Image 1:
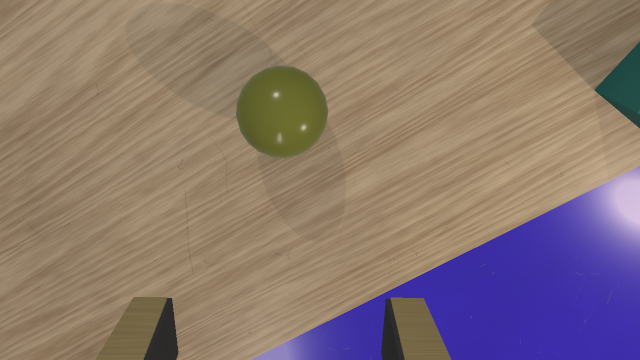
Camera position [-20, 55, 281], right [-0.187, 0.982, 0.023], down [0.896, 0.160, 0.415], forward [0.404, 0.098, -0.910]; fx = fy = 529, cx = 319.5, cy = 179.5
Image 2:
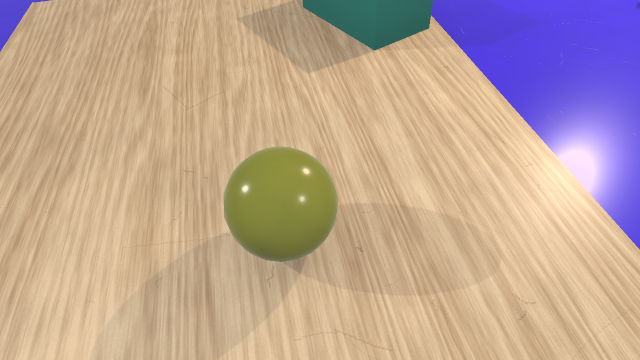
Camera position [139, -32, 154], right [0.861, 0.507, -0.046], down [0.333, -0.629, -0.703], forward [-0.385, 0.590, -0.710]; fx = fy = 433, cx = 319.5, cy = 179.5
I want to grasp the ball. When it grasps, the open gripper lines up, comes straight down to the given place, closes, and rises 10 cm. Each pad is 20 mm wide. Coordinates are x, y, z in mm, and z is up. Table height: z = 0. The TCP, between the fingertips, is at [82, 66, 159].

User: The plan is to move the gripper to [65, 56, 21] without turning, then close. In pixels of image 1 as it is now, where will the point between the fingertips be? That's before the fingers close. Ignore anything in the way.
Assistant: [279, 117]

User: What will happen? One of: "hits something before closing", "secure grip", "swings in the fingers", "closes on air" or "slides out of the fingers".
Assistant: secure grip

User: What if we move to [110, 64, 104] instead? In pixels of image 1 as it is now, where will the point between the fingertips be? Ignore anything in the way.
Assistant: [272, 288]

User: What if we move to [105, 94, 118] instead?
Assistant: [347, 312]

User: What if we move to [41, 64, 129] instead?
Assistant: [298, 158]
